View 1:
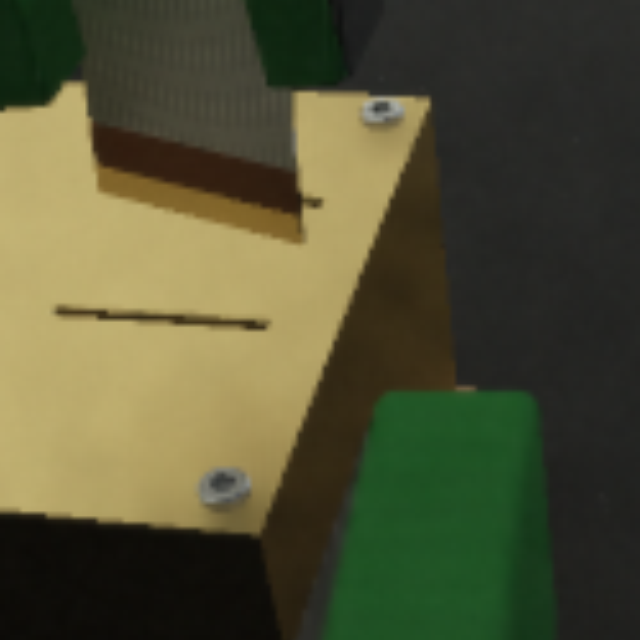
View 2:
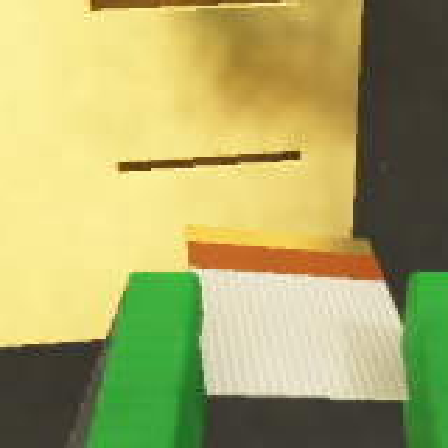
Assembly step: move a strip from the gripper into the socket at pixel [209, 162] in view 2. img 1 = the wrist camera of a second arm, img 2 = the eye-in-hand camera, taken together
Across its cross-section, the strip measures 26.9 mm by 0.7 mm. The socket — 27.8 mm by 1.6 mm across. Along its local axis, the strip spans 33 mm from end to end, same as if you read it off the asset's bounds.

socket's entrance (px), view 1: (157, 316)
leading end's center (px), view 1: (199, 216)
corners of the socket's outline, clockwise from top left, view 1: (55, 305), (268, 320), (264, 328), (50, 313)
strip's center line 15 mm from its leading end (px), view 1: (186, 106)
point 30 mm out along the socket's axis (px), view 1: (114, 111)
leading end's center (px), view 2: (278, 234)
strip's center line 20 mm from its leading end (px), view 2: (303, 323)
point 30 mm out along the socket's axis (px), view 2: (220, 281)
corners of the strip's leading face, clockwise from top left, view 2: (187, 224), (365, 239), (363, 243), (187, 228)
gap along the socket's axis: 17 mm
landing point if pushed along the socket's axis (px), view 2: (267, 171)
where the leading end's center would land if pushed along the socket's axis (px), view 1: (221, 332)
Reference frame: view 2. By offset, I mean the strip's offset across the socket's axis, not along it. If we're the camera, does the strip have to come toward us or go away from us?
toward us
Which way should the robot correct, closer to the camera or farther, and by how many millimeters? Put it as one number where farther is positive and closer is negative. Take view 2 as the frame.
-3 mm
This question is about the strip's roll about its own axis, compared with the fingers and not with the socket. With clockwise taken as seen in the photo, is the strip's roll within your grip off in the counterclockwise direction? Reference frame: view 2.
No
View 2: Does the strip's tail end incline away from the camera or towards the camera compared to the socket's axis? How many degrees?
0°
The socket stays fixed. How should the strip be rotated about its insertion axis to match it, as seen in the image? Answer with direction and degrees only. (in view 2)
counterclockwise 13 degrees
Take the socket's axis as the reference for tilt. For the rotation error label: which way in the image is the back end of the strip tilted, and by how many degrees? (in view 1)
Right, 3°
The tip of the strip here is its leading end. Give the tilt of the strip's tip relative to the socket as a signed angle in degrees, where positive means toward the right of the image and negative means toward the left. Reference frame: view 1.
-3°
